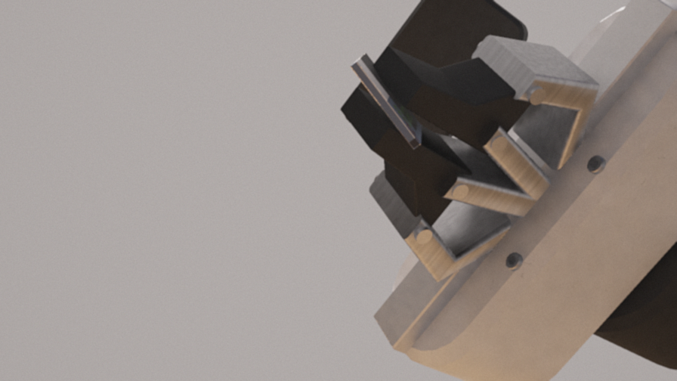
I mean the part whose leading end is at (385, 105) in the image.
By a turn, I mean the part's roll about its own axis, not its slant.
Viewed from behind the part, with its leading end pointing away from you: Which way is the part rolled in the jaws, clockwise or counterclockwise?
Counterclockwise
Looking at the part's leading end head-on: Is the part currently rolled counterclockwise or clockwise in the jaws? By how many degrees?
15 degrees clockwise
